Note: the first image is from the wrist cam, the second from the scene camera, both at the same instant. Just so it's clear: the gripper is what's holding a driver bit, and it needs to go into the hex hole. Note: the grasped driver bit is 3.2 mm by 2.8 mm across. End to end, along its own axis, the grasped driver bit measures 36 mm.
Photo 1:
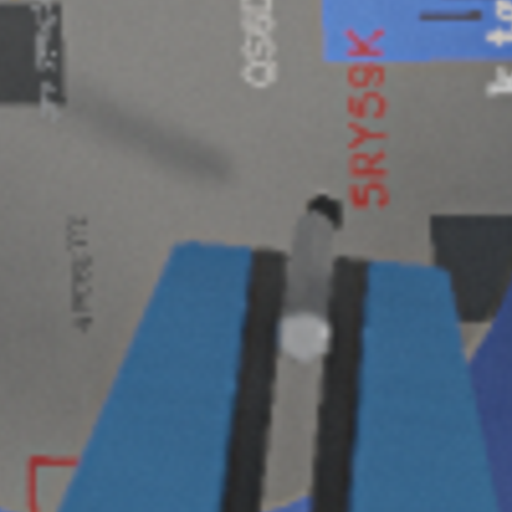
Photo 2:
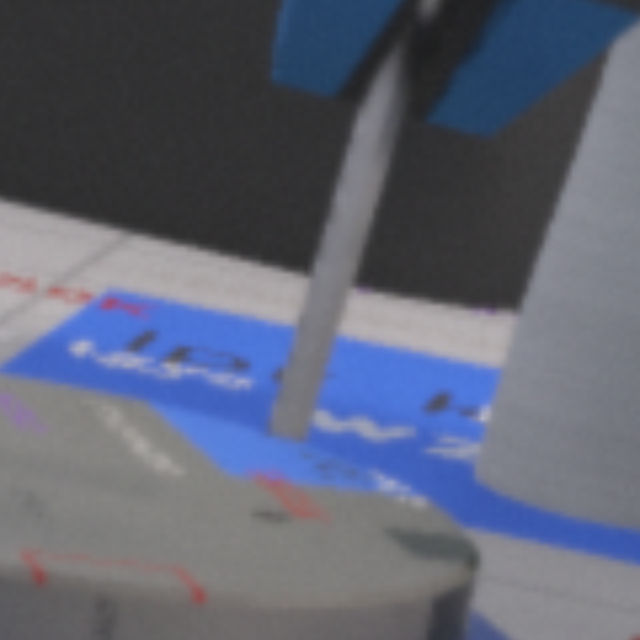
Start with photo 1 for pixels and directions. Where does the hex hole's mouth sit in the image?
[322, 214]
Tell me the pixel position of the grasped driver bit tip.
[313, 230]
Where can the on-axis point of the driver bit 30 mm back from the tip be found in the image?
[304, 316]
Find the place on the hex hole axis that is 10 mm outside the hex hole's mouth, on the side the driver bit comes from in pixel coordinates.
[305, 240]
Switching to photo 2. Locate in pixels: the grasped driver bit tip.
[285, 437]
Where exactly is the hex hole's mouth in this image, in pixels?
[270, 514]
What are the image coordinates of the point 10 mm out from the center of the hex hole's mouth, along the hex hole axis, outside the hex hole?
[293, 388]
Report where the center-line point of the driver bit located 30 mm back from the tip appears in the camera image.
[396, 60]
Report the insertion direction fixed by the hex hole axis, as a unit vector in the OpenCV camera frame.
[-0.14, 0.97, 0.19]
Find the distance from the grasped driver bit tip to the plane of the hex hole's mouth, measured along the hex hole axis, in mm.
6.2 mm
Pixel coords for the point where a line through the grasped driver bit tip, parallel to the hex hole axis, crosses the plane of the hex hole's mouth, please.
[271, 514]
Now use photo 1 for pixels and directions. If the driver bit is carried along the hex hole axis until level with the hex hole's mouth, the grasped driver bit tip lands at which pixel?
[323, 214]
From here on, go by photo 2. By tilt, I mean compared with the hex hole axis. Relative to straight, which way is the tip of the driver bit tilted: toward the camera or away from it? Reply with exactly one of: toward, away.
toward
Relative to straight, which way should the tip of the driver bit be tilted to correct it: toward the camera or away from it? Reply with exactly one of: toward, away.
away
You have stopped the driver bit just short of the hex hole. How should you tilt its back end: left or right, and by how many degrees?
Left, 6°
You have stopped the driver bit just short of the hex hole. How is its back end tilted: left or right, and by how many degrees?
Right, 6°
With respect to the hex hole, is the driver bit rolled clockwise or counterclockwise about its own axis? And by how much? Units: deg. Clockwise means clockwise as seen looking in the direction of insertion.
Unclear from this view: somewhere between 30° clockwise and 1° counterclockwise. A closer look or another angle would help.
